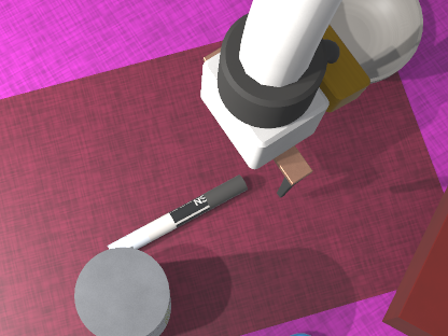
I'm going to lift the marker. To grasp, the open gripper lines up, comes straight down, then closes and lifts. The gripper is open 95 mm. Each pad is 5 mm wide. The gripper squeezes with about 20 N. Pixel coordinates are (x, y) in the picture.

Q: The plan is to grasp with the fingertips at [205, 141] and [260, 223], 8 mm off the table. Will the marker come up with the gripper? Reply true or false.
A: true
